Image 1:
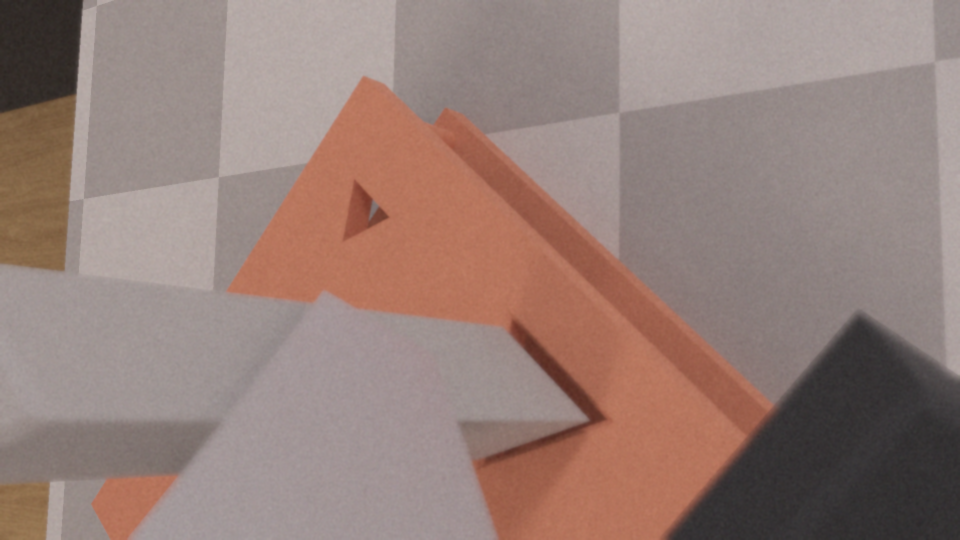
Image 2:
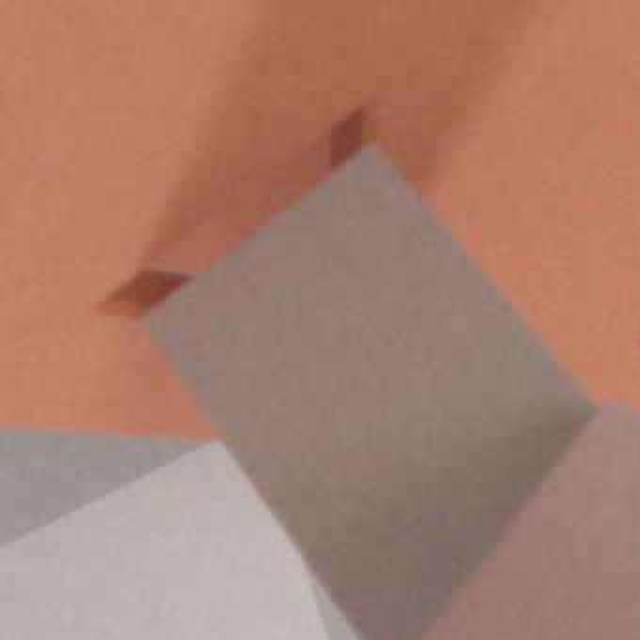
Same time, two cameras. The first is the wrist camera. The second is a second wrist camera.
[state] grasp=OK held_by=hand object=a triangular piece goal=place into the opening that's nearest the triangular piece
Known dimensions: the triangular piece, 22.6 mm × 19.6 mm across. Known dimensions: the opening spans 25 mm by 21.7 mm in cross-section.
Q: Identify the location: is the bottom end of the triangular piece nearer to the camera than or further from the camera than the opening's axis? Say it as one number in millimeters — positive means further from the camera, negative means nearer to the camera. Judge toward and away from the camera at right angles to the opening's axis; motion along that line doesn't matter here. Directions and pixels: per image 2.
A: -1

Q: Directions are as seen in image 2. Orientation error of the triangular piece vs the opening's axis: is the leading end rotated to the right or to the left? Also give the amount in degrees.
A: 0°

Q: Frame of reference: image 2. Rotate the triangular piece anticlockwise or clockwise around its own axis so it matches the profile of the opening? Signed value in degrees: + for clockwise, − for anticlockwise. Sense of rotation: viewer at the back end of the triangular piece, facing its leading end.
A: 0

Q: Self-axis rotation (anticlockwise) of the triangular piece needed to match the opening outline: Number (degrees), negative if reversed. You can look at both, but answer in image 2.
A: 0
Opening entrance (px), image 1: (530,399)
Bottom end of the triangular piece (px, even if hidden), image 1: (525,402)
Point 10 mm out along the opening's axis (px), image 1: (495,398)
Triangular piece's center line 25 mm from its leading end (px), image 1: (431,399)
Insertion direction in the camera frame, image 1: [0.58, 0.11, 0.81]
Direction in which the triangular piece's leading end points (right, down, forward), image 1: [0.58, 0.11, 0.81]
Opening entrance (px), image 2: (283,253)
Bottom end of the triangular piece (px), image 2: (289,264)
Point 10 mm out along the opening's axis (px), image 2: (341,329)
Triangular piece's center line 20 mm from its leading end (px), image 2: (412,422)
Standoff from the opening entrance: 2 mm
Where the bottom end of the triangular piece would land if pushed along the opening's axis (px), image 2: (279,251)
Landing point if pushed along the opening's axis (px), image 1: (531,402)
